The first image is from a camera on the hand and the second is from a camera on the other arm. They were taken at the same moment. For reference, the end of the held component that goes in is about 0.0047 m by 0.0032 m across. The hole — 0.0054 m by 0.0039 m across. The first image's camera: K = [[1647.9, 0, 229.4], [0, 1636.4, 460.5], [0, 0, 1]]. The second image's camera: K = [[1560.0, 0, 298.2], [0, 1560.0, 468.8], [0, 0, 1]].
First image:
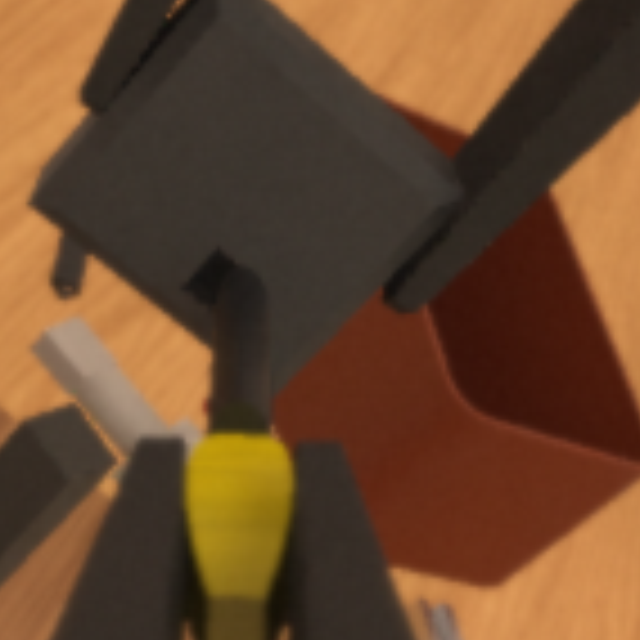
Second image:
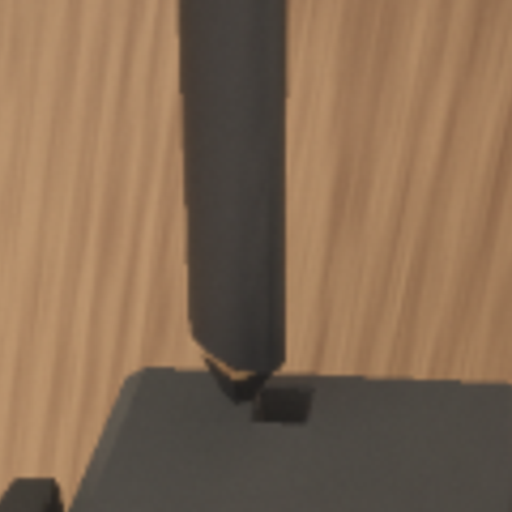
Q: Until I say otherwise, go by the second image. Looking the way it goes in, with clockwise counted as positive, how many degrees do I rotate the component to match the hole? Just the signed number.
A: +39

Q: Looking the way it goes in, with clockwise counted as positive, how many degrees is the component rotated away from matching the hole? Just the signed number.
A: -39

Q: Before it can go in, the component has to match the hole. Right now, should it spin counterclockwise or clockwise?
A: clockwise

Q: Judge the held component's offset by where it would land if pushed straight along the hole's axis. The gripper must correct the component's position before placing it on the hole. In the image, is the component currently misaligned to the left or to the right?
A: To the left

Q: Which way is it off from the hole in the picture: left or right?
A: Left

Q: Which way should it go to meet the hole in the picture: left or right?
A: Right

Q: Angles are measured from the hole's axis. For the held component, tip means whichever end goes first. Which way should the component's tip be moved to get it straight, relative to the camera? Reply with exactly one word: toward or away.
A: toward
